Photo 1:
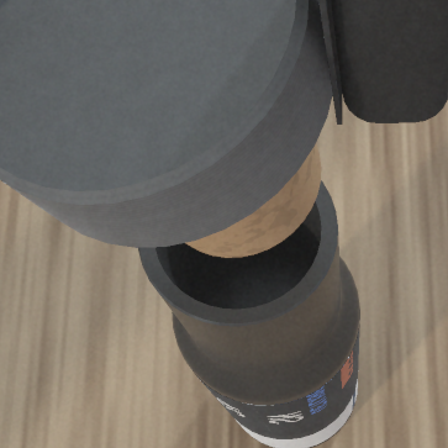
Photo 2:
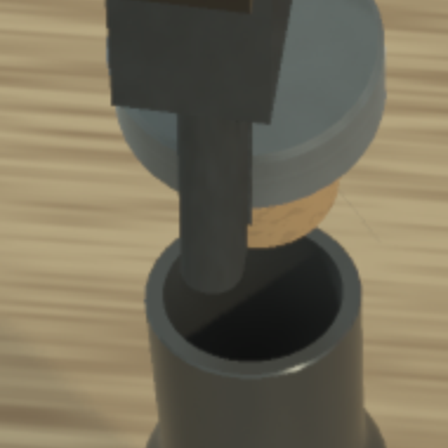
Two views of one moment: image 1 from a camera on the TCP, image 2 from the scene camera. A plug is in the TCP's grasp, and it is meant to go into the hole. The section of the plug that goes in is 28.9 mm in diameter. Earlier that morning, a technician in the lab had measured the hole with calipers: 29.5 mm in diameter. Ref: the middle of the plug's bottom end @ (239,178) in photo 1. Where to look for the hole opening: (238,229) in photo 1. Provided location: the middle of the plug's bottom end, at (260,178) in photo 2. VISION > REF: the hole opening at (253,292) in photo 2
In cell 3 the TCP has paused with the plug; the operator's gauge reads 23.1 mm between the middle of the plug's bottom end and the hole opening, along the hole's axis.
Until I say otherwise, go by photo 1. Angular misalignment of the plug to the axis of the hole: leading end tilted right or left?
right
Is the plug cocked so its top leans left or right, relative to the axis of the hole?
left
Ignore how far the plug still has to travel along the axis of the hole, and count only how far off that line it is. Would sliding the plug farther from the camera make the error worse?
No
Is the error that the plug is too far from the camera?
No
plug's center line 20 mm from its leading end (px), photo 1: (184,107)
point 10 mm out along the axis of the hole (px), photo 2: (250,250)
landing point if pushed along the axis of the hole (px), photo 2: (266,276)
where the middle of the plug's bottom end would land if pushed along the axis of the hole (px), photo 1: (257,238)
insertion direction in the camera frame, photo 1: [-0.04, 0.27, 0.96]
